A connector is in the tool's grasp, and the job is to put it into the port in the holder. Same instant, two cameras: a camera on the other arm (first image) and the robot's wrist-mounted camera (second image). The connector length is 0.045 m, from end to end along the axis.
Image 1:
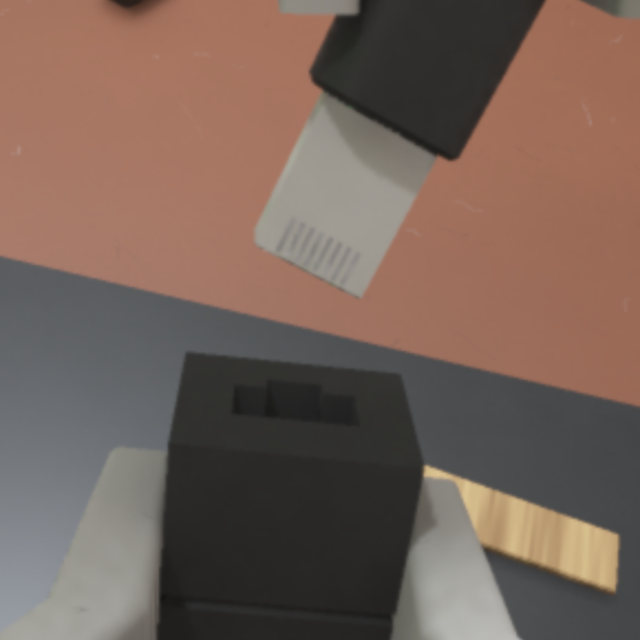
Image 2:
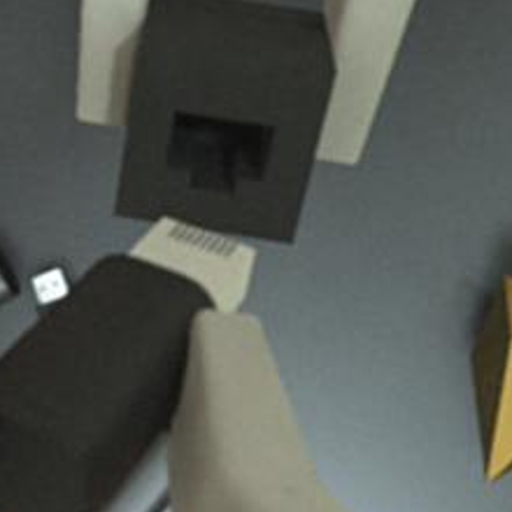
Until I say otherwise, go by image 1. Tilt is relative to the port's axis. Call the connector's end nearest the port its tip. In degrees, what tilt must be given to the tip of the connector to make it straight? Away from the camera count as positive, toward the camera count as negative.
+6°

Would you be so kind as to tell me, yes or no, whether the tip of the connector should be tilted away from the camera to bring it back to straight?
Yes

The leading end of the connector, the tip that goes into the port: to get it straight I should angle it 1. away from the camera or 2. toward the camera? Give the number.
1

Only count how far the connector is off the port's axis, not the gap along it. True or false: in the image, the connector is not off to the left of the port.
False

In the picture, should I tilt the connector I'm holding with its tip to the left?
No

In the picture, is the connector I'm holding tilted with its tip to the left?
Yes

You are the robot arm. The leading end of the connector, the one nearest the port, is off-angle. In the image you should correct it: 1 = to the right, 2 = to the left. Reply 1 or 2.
1

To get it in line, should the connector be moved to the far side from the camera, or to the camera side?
To the camera side, 9.1 mm.
